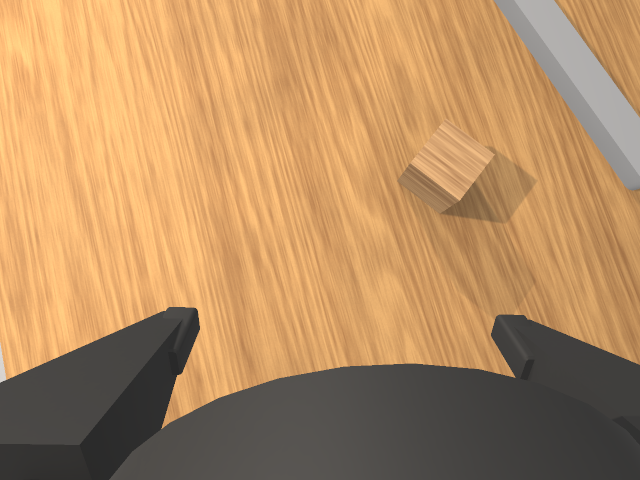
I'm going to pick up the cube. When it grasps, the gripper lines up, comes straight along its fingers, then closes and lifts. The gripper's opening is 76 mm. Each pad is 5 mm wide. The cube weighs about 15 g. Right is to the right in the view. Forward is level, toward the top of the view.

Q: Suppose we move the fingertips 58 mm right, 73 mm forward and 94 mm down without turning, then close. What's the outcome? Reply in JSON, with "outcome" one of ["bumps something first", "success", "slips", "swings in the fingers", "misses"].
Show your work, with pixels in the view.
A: Open fingertips: [366, 167] and [510, 171]
Their height above the table: 12 mm
Way in: clear.
The fingers overlap it by 22 mm from their tips.
Width at the pads: 37 mm
Once gripped, the pads press on it about 10° from head-on.
Weight: about 15 g
Center of mass: [442, 168]
The pads can hold that.
Answer: {"outcome": "success"}

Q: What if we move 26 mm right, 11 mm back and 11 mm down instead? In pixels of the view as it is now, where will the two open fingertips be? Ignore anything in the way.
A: [303, 356] and [568, 362]
